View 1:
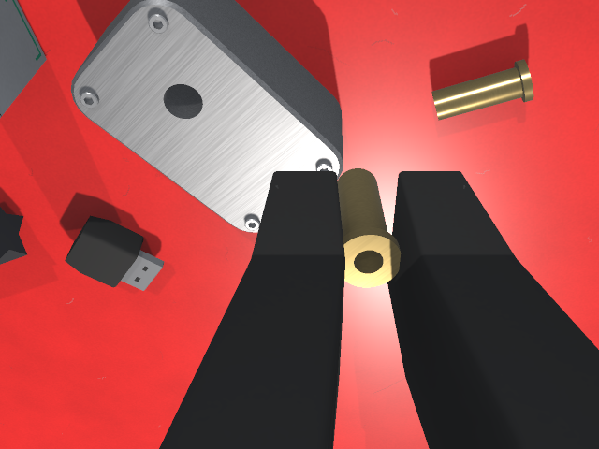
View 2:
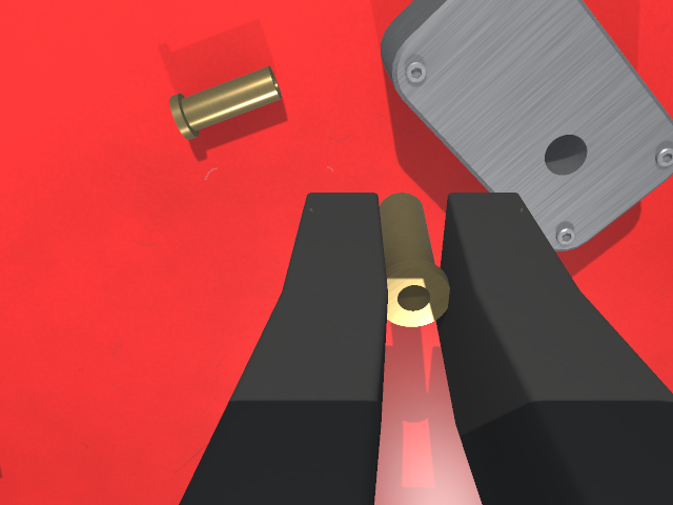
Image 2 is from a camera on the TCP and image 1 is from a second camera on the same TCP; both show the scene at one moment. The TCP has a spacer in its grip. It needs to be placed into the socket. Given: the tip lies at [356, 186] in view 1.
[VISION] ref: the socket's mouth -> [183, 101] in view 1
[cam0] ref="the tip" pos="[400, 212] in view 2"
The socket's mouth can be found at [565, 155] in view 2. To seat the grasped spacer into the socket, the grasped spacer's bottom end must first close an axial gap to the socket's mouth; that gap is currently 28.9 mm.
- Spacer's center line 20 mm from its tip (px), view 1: [366, 250]
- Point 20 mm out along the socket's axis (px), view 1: [164, 152]
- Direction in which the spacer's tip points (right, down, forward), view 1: [0.00, -0.56, 0.83]
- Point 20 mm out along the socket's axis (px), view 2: [603, 191]
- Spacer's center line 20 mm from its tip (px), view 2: [411, 285]
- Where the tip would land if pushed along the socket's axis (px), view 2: [383, 155]
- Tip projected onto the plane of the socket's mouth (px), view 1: [352, 106]

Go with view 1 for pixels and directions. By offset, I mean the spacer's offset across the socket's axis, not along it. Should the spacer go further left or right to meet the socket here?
left

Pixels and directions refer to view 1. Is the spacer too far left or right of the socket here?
right

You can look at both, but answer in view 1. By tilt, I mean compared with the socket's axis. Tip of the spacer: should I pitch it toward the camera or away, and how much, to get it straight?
Toward, 7°

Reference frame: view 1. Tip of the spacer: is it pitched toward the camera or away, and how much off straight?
Away, 7°

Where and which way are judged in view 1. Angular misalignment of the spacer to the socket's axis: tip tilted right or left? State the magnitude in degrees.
Left, 1°
